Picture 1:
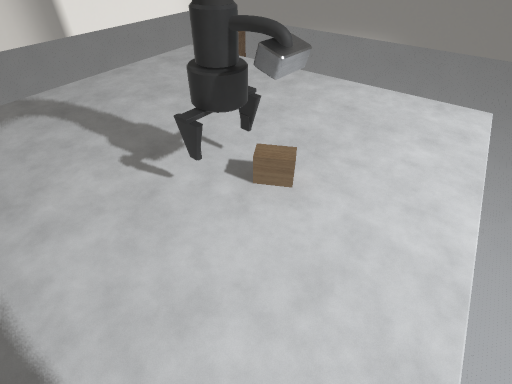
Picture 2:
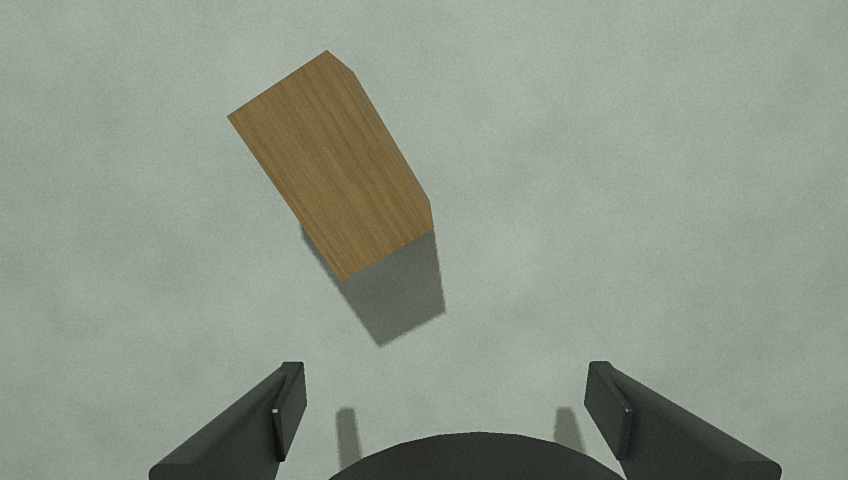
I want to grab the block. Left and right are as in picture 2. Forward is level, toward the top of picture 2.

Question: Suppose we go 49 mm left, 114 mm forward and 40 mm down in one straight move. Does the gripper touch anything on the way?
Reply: No
